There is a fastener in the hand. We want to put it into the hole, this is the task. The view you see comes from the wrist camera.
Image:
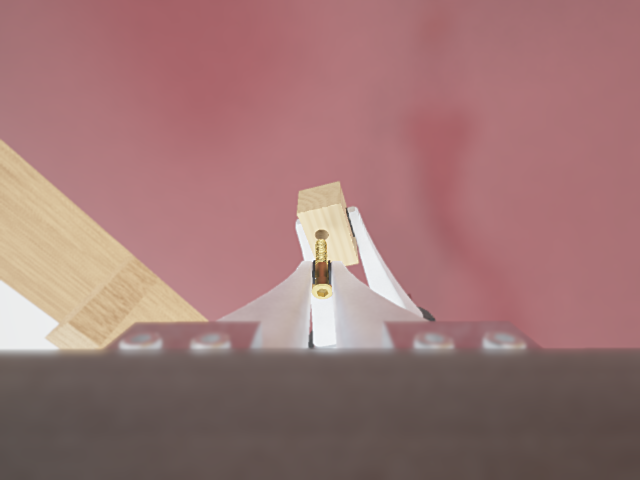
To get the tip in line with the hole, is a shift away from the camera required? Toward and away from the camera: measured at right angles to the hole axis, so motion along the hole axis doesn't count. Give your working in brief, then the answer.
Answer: Tip at (320, 243), hole at (321, 235)
Gap along the axis ≈ 15.6 mm
Pushed straight in, it lands at (320, 221)
Its miss has a component of 13.3 px towards the camera
Scale that way ≈ 1.77 px/mm
Offset = 13.3 / 1.77 = 7.5 mm
Answer: yes
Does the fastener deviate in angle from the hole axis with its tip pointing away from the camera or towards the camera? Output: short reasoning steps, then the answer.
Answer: Tip at (320, 243)
20 mm back along its center line: (322, 275)
If it were straight, that would be at (320, 277)
The difference has a component of 1.5 px towards the camera
At about 1.94 px/mm, that's 1.5 / 1.94 = 0.8 mm
Its back end leans asin(0.8 / 20) = 2° that way, so its tip points away from the camera
Answer: away
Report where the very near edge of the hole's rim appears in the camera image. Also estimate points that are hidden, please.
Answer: (321, 229)
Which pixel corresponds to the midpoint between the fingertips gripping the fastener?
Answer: (321, 266)
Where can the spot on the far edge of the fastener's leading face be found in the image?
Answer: (320, 248)
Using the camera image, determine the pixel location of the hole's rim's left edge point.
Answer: (314, 235)
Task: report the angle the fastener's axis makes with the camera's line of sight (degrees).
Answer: 37°
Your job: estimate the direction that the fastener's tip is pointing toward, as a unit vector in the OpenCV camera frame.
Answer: [-0.02, -0.59, 0.81]
